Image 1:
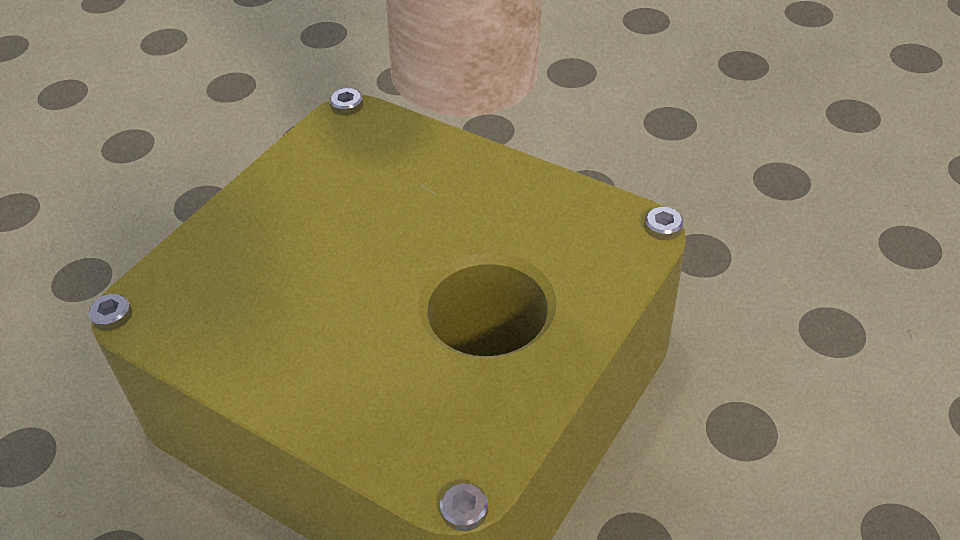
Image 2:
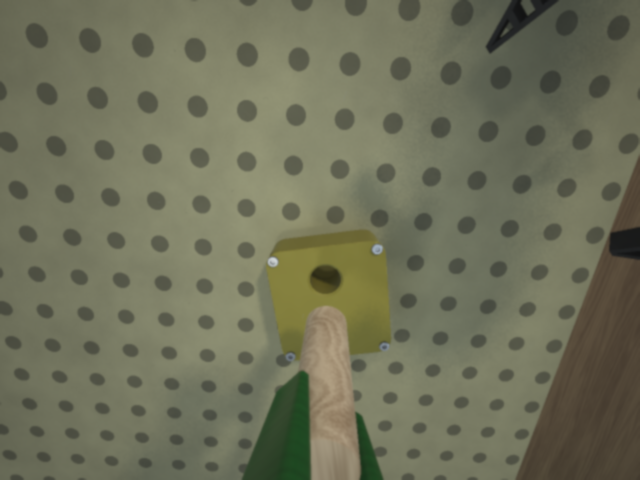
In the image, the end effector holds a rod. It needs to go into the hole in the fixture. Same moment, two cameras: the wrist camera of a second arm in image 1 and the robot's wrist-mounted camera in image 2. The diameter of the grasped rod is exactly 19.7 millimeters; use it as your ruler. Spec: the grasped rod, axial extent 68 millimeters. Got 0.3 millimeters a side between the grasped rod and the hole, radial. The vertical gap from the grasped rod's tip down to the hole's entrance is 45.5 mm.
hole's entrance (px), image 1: [487, 302]
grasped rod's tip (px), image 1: [464, 71]
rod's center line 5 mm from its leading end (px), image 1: [464, 39]
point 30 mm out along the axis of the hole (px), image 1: [480, 167]
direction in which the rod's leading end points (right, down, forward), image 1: [-0.01, 0.68, 0.73]
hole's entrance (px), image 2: [325, 280]
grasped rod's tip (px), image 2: [326, 324]
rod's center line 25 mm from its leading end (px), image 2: [325, 358]
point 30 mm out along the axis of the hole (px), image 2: [326, 304]
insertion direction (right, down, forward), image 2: [0.00, -0.28, 0.96]
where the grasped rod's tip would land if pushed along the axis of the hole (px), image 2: [324, 284]
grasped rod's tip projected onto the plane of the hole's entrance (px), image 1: [477, 294]
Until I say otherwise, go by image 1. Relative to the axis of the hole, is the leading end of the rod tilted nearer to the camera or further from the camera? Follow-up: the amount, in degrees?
0°
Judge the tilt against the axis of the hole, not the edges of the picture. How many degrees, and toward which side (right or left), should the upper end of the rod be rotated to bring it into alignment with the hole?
3° to the left
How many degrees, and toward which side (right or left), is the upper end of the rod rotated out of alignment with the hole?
3° to the right
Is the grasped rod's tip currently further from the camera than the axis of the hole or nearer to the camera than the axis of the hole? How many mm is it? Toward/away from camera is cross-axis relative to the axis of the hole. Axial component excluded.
2.0 mm further
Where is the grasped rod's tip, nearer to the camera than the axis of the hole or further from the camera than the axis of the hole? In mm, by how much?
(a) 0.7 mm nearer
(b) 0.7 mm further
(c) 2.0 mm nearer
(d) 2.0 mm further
d
